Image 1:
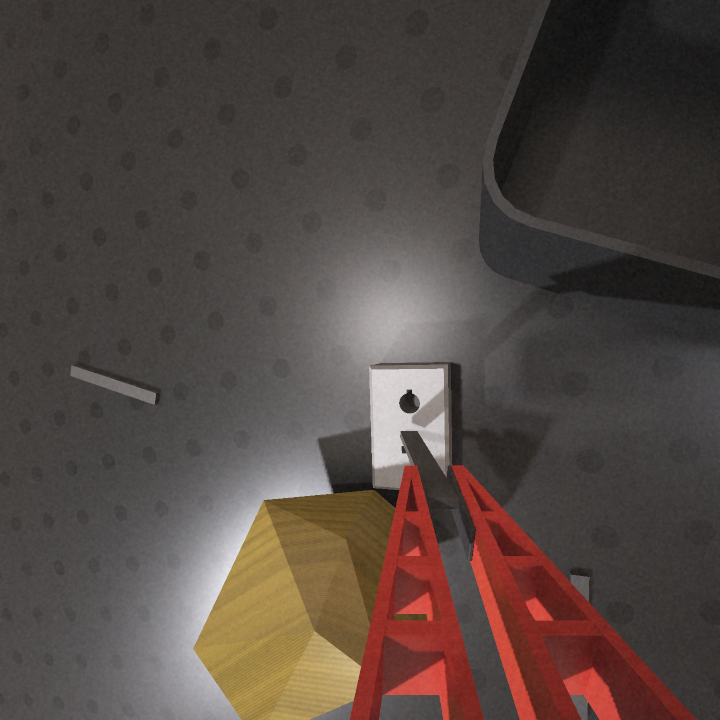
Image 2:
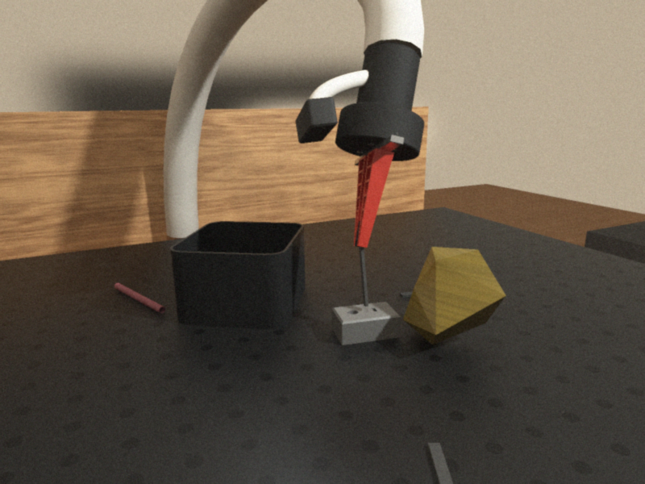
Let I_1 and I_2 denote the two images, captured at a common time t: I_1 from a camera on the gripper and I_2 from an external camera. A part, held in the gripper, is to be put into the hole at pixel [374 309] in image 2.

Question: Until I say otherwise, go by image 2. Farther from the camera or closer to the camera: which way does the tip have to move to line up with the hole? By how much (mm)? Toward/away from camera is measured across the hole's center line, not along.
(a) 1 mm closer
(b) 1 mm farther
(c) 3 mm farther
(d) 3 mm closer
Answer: c

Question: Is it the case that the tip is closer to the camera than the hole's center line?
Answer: Yes

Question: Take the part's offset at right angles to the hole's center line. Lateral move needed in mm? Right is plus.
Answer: 8 mm

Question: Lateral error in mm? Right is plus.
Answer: -8 mm

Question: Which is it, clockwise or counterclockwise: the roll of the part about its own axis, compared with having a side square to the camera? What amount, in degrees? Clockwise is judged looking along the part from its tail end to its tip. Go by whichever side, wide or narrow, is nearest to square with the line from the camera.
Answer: Hard to tell from this view: somewhere between 35 deg clockwise and 26 deg counterclockwise. I'd look again from closer, or from another side.

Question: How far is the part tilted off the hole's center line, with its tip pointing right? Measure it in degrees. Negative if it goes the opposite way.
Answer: 6

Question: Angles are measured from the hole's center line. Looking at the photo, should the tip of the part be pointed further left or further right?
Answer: It should be pointed further left.

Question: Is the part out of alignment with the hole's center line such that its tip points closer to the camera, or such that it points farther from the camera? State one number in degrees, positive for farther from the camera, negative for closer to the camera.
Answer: -15

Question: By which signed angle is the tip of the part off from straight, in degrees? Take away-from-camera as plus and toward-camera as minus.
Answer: -15°
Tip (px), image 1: (408, 434)
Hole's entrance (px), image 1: (410, 450)
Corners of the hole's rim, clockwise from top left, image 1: (401, 446), (419, 446), (419, 454), (401, 453)
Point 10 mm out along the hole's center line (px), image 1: (406, 456)
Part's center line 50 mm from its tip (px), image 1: (429, 475)
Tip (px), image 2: (366, 305)
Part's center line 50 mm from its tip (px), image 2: (361, 252)
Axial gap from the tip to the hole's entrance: 5 mm
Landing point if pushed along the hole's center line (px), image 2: (366, 310)
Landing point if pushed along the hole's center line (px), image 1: (410, 431)
